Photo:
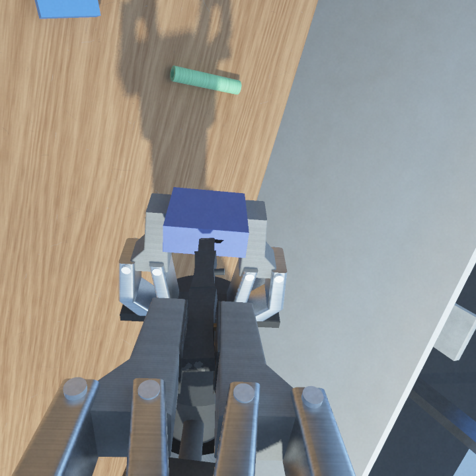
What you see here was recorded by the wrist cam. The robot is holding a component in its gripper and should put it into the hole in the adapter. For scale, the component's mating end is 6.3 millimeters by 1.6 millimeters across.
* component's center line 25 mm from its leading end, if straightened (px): (204, 277)
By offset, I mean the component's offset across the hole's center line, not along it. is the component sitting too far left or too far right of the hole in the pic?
too far left
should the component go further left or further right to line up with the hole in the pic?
further right
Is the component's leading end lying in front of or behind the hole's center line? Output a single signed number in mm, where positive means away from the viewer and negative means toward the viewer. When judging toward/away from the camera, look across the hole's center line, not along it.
-2.6
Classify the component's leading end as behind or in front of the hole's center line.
in front
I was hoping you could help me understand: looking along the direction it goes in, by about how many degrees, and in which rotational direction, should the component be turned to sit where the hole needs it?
7.9° clockwise
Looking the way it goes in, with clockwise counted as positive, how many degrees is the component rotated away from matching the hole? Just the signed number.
-7.9
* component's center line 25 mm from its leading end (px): (204, 277)
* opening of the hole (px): (215, 241)
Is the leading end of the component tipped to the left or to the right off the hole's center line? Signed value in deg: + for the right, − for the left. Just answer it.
0.0
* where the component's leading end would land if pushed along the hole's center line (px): (207, 235)
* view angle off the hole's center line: 32.0 degrees
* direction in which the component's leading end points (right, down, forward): [-0.03, -0.52, 0.85]
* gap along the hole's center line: 3.0 mm
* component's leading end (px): (207, 239)
